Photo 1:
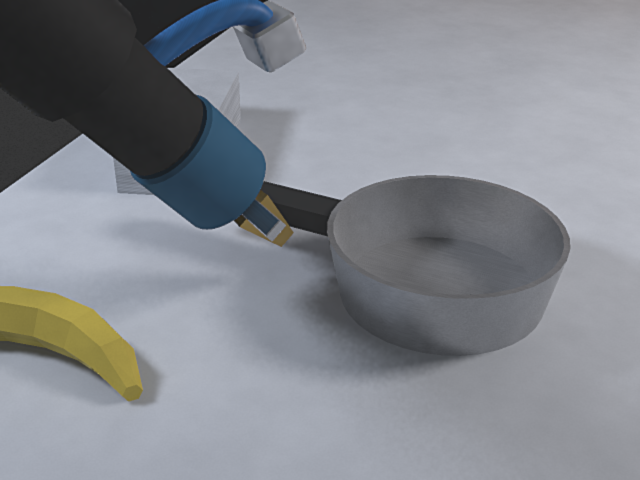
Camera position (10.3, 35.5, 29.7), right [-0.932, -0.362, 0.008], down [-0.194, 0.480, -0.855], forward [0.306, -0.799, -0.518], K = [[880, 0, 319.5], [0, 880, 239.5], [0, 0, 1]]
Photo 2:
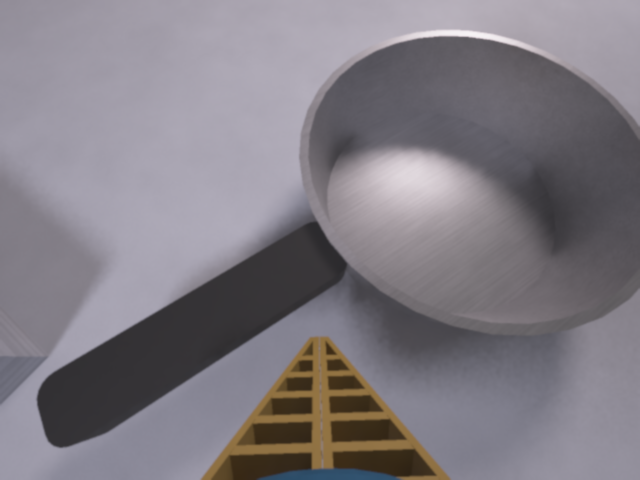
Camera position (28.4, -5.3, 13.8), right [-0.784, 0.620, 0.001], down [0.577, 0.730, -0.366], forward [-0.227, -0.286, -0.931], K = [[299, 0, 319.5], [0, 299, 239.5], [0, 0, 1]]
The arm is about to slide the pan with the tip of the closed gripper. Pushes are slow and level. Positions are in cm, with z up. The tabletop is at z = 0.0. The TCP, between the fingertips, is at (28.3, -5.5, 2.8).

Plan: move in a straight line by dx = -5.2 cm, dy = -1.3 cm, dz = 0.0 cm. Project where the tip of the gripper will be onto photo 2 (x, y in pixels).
(402, 237)

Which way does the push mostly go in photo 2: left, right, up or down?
up

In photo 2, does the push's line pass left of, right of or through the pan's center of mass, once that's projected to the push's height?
Through it

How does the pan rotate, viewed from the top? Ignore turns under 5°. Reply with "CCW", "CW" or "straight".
straight
